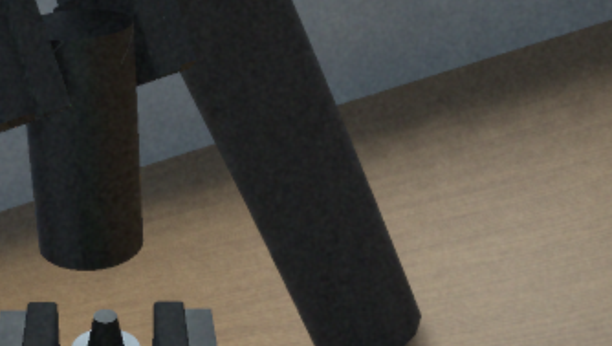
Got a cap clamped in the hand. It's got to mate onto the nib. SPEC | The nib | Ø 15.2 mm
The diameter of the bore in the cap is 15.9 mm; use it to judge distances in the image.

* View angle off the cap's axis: 60°
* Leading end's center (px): (91, 244)
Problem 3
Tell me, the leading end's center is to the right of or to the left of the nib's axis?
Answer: Left
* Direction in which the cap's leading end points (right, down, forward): [0.05, 0.90, 0.44]
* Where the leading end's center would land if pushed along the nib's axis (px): (92, 314)
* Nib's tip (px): (105, 315)
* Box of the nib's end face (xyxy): [93, 309, 117, 322]
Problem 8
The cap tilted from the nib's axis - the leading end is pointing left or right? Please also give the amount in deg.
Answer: 3° right
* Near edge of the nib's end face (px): (105, 322)
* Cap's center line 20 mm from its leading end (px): (83, 143)
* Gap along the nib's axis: 15.7 mm
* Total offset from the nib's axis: 2.5 mm
